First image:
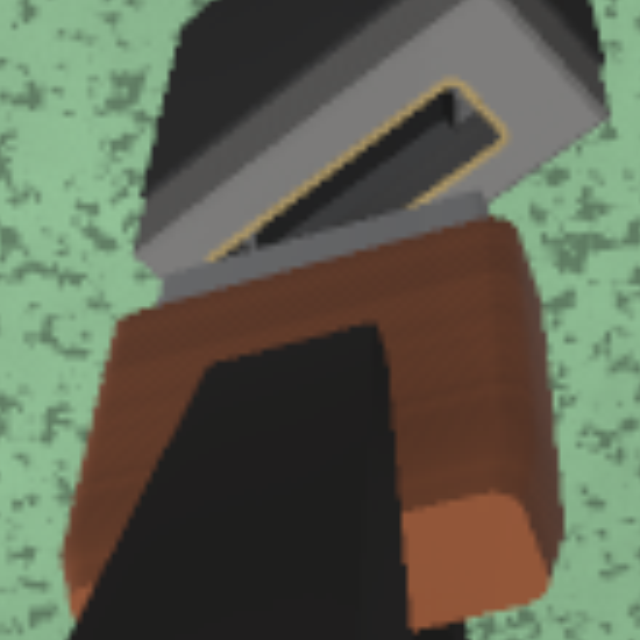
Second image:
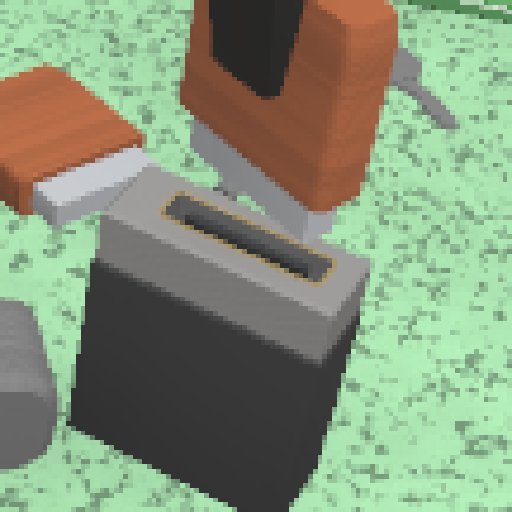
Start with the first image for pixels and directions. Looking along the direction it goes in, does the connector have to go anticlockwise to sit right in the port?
Yes

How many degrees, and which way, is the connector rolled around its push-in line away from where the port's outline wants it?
22° clockwise.

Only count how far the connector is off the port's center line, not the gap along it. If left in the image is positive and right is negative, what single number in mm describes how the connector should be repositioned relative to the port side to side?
-2.1 mm
